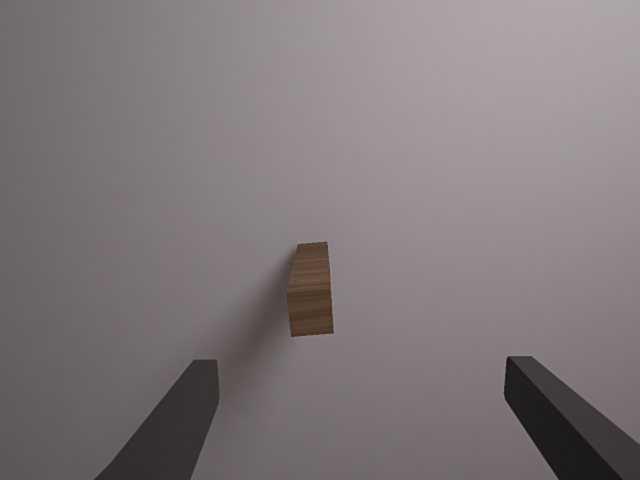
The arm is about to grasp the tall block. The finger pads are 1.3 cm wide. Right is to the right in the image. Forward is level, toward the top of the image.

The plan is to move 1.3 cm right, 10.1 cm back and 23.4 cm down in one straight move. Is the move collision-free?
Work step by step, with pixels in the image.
Path of the gripper's tip: (361, 377) to (350, 345)
Height above the table: 25.0 cm to 1.6 cm
Nothing is in the way.
Answer: Yes.

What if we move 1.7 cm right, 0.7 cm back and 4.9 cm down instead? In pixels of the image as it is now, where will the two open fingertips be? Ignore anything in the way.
(290, 330) and (496, 327)

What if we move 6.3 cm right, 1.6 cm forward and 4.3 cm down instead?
(418, 277) and (638, 274)
